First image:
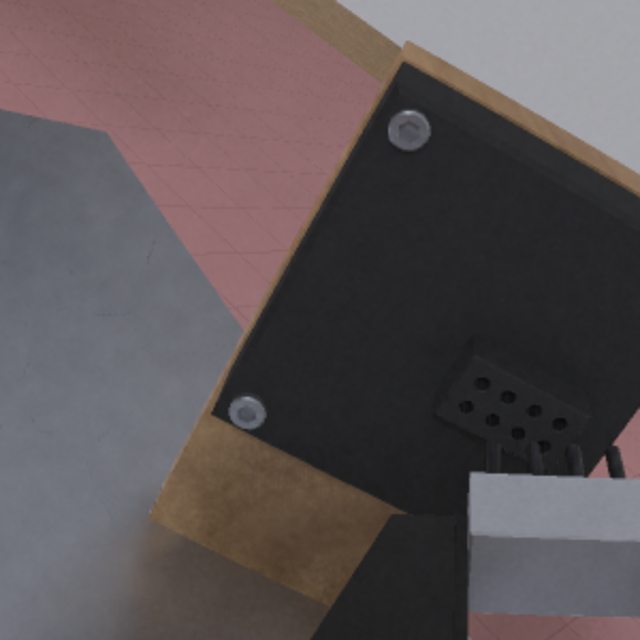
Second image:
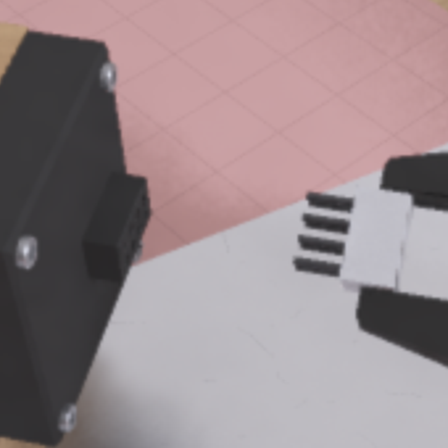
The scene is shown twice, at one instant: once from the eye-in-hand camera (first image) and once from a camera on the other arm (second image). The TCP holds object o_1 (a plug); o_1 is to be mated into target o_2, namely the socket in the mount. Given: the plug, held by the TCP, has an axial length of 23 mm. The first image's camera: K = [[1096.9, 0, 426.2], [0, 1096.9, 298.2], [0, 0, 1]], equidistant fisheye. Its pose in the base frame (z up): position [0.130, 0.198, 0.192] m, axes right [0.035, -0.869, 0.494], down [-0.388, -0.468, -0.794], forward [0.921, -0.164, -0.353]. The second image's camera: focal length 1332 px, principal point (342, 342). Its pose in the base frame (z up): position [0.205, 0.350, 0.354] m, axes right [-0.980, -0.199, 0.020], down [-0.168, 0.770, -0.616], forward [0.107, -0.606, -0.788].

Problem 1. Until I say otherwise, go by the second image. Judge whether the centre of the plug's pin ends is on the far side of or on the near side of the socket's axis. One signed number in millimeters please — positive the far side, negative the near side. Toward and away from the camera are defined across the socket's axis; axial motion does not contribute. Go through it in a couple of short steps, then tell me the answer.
The second image: leading end at (301, 231), socket at (136, 229)
The first image: leading end at (550, 466), socket at (513, 416)
Let g be the gap along the axis, d the offset away from the second image's camera, and s the offset downward in the second image
s ≈ -6.0 mm
In the second image it looks 36.3 mm out along the axis: 0.96 g + 0.27 d = 36.3
In the first image it looks 6.7 mm out along the axis: 0.49 g + 0.87 d + 0.09 s = 6.7
Solving: g = 42.1 mm, d = -15.4 mm
Answer: -15.4
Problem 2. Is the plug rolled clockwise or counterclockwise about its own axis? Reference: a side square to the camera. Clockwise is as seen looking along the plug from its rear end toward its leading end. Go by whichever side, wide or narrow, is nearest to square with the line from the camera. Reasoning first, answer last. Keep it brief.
Across its leading end, its midline runs from (294, 266) to (308, 195)
Square to the camera, that would run from (295, 267) to (307, 193)
So it's rolled about 15° clockwise
Answer: Clockwise
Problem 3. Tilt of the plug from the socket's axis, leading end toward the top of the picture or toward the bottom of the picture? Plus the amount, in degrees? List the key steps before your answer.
Leading end at (301, 231)
20 mm back along its center line: (389, 245)
If it were straight, that would be at (389, 245)
The difference has a component of 0.0 px toward the top of the picture
At about 4.5 px/mm, that's 0.0 / 4.5 = 0.0 mm
Its rear end leans asin(0.0 / 20) = 0° that way
Answer: 0°
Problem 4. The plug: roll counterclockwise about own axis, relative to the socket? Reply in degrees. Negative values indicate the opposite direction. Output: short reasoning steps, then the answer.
Across its leading end, its midline runs from (294, 266) to (308, 195)
Matched to the socket, that would run from (293, 258) to (309, 204)
So it's rolled about 27° counterclockwise
Answer: 27
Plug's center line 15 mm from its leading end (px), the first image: (559, 534)
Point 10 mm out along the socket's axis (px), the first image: (515, 446)
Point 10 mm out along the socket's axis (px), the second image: (176, 236)
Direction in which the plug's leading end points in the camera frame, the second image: [-0.98, -0.17, 0.11]
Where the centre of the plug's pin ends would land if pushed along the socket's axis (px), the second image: (122, 201)
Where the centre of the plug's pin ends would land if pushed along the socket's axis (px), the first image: (533, 330)
